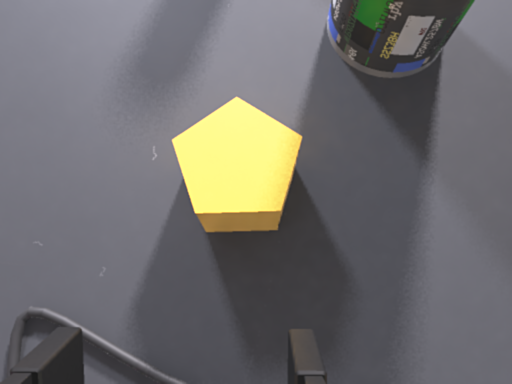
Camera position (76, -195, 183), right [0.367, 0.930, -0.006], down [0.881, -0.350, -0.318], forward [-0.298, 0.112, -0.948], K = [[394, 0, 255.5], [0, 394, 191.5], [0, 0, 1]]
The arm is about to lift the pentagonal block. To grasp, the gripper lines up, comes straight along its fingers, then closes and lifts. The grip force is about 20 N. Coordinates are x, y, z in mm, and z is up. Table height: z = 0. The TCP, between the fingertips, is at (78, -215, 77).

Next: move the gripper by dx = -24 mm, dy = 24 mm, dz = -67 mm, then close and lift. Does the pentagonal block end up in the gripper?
No.
